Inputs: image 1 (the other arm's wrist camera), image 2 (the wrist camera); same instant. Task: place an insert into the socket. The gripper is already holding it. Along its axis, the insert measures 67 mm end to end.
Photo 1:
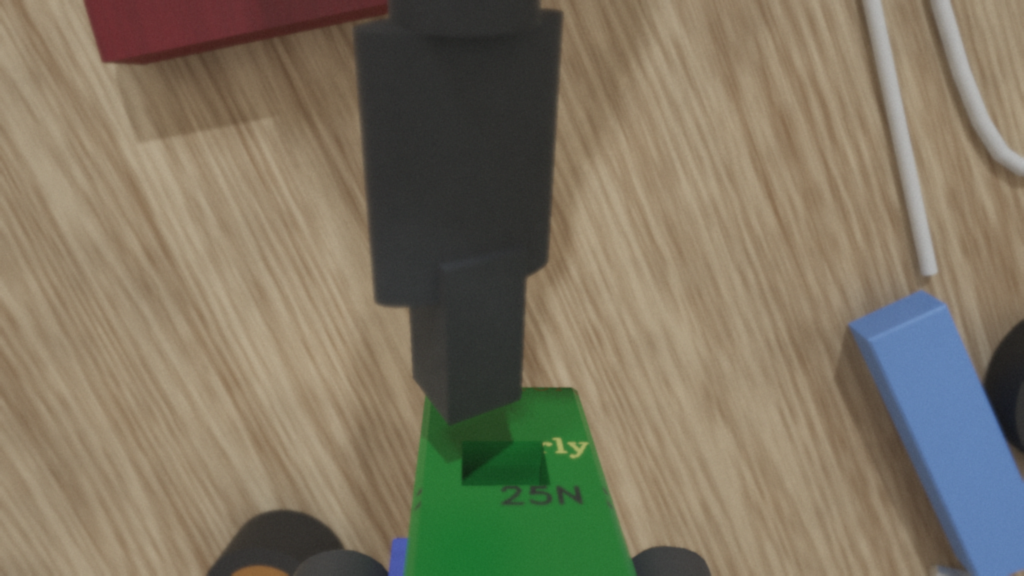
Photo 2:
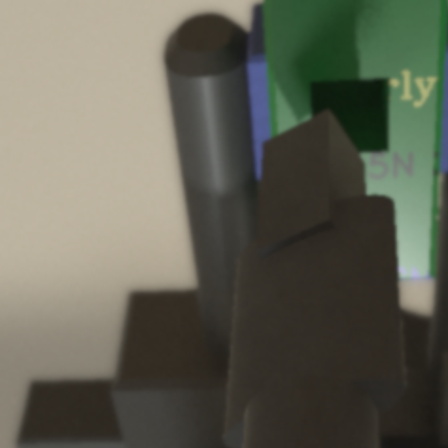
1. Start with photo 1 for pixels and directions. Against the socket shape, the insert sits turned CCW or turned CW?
CCW
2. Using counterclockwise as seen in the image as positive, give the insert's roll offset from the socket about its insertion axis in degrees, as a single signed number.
28
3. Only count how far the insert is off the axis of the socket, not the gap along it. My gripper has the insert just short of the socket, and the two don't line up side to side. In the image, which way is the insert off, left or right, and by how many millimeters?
Left, 3 mm
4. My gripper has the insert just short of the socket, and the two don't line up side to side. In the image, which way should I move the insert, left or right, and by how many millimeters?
Right, 3 mm
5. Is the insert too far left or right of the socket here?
left
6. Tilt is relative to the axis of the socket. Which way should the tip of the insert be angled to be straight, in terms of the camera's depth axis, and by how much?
Toward the camera, 13°
